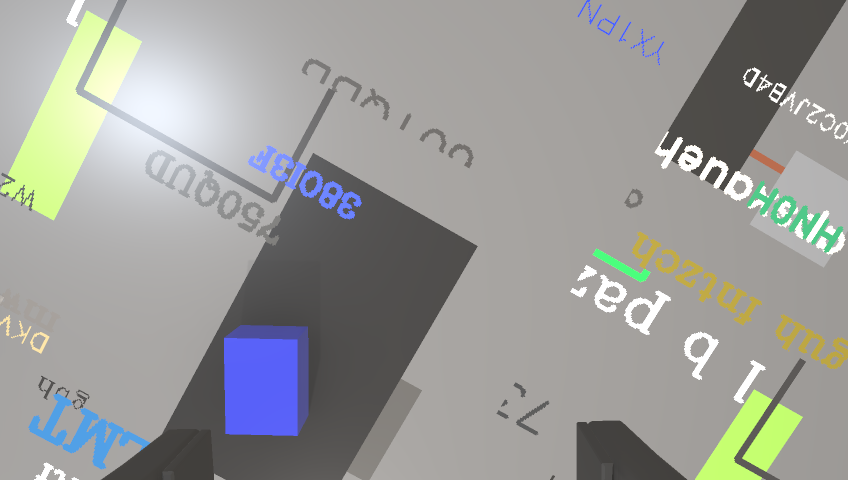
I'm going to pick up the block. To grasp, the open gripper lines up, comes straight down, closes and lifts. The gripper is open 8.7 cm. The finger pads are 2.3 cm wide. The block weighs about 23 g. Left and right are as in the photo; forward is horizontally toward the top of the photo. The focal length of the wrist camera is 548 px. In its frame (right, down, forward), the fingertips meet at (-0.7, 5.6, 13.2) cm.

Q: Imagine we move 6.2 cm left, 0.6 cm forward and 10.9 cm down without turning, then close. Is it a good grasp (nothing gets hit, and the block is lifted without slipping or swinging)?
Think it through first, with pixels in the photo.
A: Open fingertips: (169, 329) and (367, 325)
Their height above the table: 0.6 cm
Way in: clear.
The fingers overlap it by 1.5 cm from their tips.
Width at the pads: 2.9 cm
Once gripped, the pads press on it head-on.
Weight: about 23 g
Center of mass: (268, 378), 1.8 cm horizontally from the middle of where it's gripped
The pads can hold that.
Answer: Yes.

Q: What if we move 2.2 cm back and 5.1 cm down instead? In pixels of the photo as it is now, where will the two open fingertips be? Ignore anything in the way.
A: (276, 455) and (533, 450)

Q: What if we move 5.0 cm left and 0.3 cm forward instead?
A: (10, 462) and (369, 455)

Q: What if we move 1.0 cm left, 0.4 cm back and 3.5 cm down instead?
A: (228, 425) and (512, 419)

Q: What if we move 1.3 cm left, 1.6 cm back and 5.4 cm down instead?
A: (241, 434) and (495, 429)
